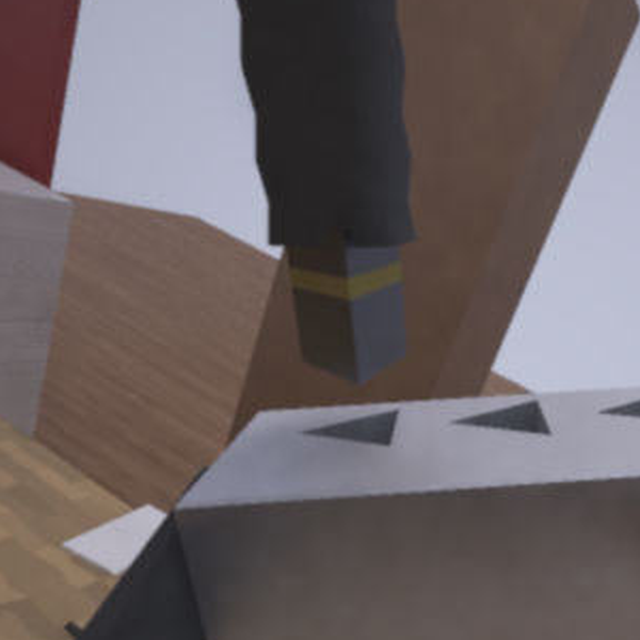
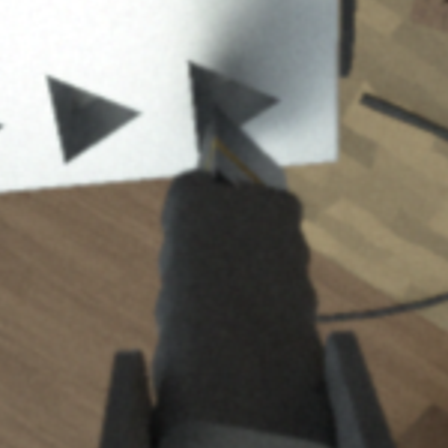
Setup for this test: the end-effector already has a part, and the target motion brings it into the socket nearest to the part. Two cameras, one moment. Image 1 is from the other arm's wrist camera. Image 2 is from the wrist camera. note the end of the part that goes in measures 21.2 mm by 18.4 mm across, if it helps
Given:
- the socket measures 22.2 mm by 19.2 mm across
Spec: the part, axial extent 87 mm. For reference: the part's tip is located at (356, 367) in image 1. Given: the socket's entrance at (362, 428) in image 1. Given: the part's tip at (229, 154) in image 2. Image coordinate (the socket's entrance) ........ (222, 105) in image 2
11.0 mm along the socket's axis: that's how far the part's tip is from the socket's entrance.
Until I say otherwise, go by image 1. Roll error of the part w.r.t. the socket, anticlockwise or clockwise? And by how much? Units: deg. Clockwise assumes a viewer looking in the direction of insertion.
Clockwise, 20 degrees
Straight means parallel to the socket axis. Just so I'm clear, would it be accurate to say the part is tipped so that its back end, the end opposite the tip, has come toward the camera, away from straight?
Yes
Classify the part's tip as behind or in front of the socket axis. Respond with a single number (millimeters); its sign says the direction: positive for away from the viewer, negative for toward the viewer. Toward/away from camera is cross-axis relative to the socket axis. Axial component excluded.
5
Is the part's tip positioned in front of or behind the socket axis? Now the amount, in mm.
Behind, 5 mm
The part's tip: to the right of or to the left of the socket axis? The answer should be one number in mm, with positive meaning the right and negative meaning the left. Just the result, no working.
0
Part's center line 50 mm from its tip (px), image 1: (325, 78)
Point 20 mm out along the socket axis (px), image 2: (227, 154)
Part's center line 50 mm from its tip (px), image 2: (236, 301)
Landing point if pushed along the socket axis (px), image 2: (226, 127)
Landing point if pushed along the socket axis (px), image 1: (363, 419)
